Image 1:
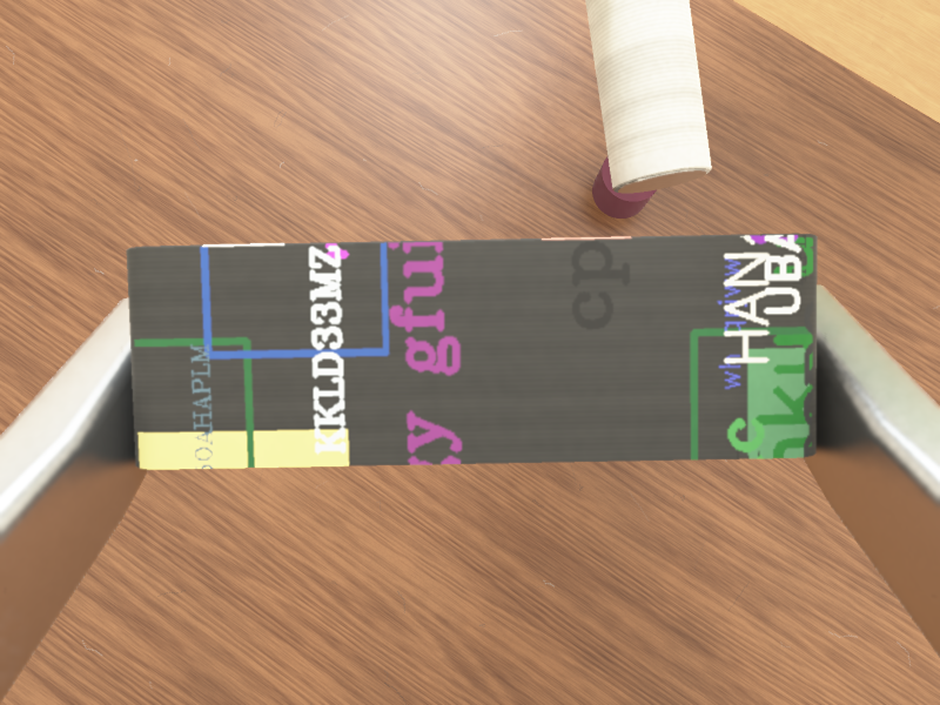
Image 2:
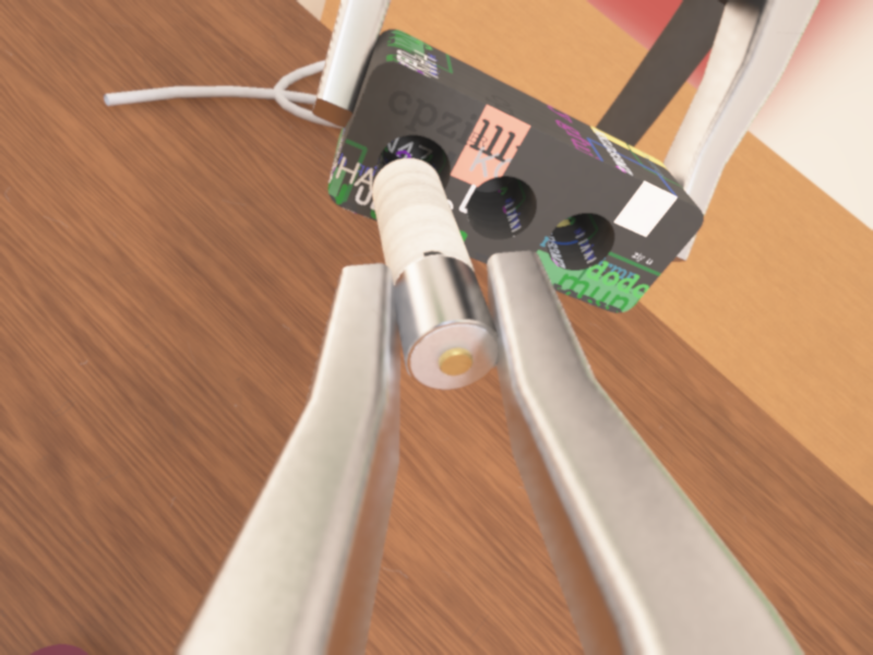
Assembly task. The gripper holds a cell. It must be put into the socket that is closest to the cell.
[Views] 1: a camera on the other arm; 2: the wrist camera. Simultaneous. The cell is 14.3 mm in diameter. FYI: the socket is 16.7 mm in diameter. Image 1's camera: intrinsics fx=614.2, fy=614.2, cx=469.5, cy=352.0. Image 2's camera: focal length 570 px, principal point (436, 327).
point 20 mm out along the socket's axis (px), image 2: (414, 215)

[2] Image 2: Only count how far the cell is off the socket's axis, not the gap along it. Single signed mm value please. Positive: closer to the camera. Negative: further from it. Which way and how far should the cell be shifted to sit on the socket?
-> -0.8

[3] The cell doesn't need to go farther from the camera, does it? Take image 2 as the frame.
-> Yes, it does.
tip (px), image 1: (661, 182)
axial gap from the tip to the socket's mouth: 10.7 mm
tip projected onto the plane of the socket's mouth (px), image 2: (406, 168)
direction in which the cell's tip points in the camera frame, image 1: [0.16, 0.99, 0.06]
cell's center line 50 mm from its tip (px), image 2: (454, 358)
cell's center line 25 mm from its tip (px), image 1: (637, 13)
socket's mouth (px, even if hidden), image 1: (649, 254)
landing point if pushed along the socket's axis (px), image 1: (661, 253)
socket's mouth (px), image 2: (413, 171)
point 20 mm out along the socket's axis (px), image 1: (649, 119)
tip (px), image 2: (406, 190)
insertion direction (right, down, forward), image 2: [-0.04, -0.64, 0.77]
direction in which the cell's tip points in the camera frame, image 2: [-0.18, -0.66, 0.73]

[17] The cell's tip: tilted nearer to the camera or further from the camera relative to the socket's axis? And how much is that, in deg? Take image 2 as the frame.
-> nearer, 2°

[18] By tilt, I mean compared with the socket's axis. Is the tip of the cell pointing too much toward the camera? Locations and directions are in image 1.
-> No
